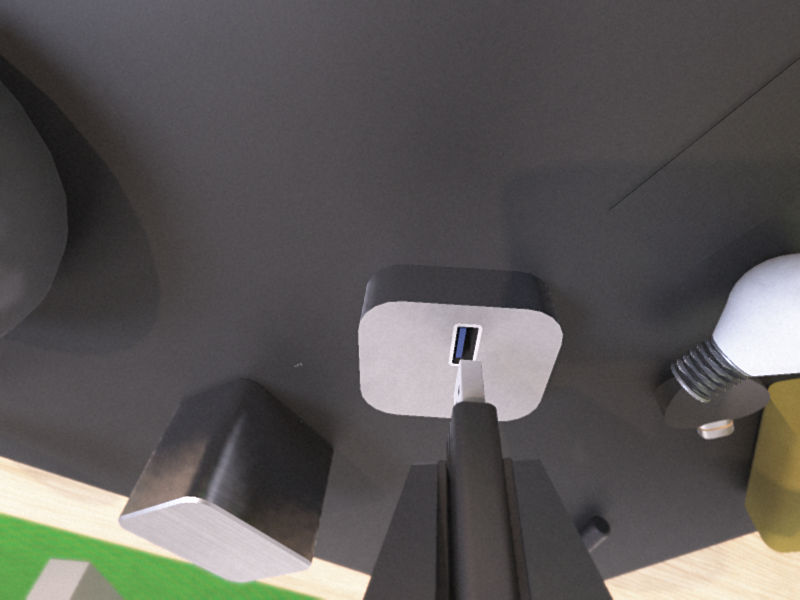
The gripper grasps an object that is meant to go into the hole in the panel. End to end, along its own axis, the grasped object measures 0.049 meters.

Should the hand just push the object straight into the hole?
Yes. It's lined up and straight, so push it straight in.
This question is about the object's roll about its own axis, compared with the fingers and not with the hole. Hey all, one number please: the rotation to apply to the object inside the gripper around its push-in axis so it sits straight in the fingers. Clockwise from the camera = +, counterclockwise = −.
-12°
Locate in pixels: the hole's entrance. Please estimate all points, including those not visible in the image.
[464, 346]
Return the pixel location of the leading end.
[466, 378]
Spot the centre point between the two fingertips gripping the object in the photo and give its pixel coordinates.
[475, 468]
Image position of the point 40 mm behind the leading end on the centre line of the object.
[480, 588]
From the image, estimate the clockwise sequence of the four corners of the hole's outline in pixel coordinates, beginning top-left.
[457, 326], [479, 327], [471, 364], [451, 363]
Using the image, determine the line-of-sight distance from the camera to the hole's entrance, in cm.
10.6 cm
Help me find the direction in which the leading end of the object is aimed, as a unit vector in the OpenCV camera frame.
[0.05, -0.64, 0.77]
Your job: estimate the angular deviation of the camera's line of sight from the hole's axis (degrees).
46°
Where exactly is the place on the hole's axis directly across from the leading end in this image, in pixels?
[467, 378]
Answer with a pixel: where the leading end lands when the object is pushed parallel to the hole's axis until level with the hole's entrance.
[464, 346]
